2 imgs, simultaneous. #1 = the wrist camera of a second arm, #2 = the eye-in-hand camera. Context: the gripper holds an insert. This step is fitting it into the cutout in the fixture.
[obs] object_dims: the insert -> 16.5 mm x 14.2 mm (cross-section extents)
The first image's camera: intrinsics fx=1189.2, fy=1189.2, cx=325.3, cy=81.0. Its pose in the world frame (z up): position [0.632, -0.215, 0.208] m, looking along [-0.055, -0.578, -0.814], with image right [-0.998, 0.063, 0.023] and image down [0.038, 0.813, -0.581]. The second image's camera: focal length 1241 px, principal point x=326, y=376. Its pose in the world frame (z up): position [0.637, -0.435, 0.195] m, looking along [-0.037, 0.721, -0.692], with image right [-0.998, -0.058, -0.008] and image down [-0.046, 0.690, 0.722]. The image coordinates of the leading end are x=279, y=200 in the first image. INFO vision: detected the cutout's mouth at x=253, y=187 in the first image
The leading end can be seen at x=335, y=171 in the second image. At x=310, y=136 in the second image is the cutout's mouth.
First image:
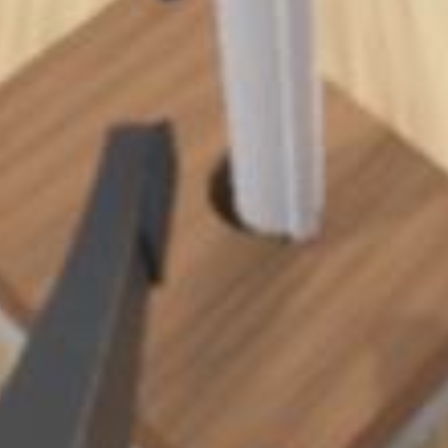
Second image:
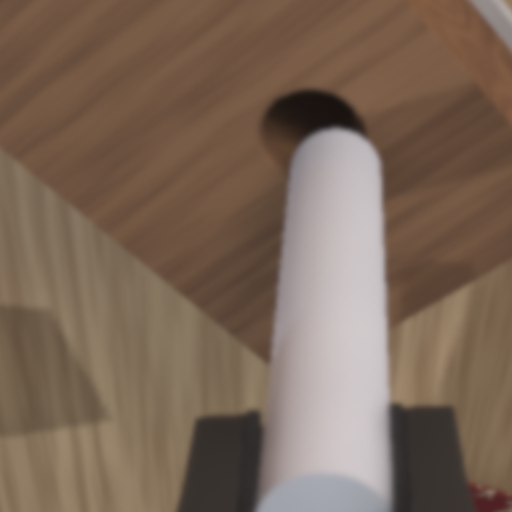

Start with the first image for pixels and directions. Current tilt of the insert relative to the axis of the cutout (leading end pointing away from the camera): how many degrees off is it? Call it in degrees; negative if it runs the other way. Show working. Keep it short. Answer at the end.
Leading end at x=279, y=200
30 mm back along its center line: x=271, y=66
If it were straight, that would be at x=277, y=98
The difference has a component of 34.4 px farther from the camera
At about 5.5 px/mm, that's 34.4 / 5.5 = 6.3 mm
Its back end leans asin(6.3 / 30) = 12° that way, so its leading end points closer to the camera
=> -12
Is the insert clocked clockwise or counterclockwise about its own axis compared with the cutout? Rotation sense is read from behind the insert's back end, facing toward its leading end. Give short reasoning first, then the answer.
Across its leading end, its midline runs from x=242, y=217 to x=315, y=184
Matched to the cutout, that would run from x=249, y=224 to x=308, y=177
So it's rolled about 16° clockwise
=> Clockwise
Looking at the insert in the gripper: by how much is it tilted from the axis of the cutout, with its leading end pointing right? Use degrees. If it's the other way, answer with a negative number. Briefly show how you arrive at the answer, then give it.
Leading end at x=279, y=200
30 mm back along its center line: x=271, y=66
If it were straight, that would be at x=277, y=98
The difference has a component of 5.1 px left
At about 6.75 px/mm, that's 5.1 / 6.75 = 0.8 mm
Its back end leans asin(0.8 / 30) = 2° that way, so its leading end points right
=> 2
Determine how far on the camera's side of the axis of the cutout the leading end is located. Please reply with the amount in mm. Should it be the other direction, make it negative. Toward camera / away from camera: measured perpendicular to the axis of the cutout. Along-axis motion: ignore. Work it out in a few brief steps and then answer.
The first image: leading end at x=279, y=200, cutout at x=253, y=187
The second image: leading end at x=335, y=171, cutout at x=310, y=136
Let g be the gap along the axis, d the offset away from the first image's camera, and s the offset to the right in the first image
s ≈ 4.3 mm
In the first image it looks -2.5 mm out along the axis: 0.51 g + 0.86 d - 0.02 s = -2.5
In the second image it looks 5.4 mm out along the axis: 0.58 g - 0.82 d + 0.02 s = 5.4
Solving: g = 2.8 mm, d = -4.5 mm
=> 4.5
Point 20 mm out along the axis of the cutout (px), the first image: x=250, y=122
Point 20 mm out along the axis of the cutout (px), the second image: x=308, y=216
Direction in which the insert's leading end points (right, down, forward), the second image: [0.02, -0.56, 0.83]
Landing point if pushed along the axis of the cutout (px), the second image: x=335, y=160
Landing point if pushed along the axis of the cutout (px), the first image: x=279, y=209
